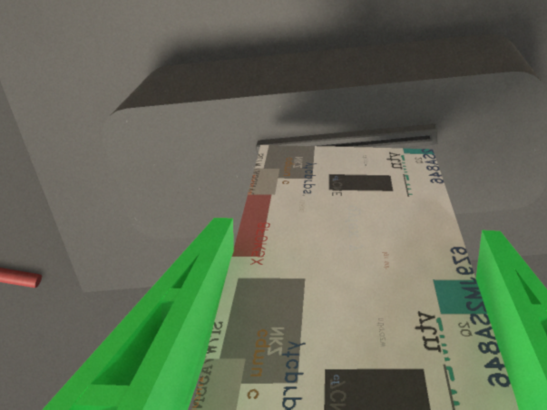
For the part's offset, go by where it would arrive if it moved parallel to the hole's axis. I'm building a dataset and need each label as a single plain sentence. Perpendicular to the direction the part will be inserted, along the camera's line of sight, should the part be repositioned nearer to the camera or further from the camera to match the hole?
It should be repositioned further from the camera.

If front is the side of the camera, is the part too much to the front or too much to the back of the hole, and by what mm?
Too much to the front, 2.1 mm.

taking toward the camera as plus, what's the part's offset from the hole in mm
+2.1 mm

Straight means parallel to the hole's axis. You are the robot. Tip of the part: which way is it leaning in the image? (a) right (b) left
b

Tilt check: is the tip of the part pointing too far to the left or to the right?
left

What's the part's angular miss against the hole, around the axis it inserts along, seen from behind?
9 degrees clockwise

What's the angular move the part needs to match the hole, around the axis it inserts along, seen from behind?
9 degrees counterclockwise

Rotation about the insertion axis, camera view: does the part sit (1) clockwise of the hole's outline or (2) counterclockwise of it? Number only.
1
